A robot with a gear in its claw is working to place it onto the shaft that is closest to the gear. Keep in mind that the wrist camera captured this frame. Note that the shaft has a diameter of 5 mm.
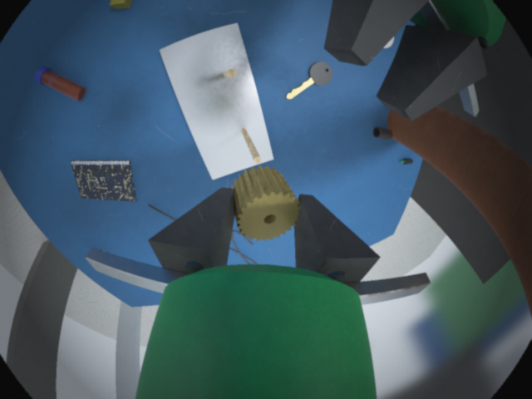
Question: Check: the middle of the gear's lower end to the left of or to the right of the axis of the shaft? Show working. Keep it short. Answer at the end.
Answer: Leading end at (258, 190), shaft at (257, 160)
Gap along the axis ≈ 32.5 mm
Pushed straight on, it lands at (248, 162)
Its miss has a component of 9.3 px left
Scale that way ≈ 1.54 px/mm
Offset = 9.3 / 1.54 = 6.0 mm
Answer: Left
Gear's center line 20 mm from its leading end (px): (269, 216)
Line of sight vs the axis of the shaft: 28°
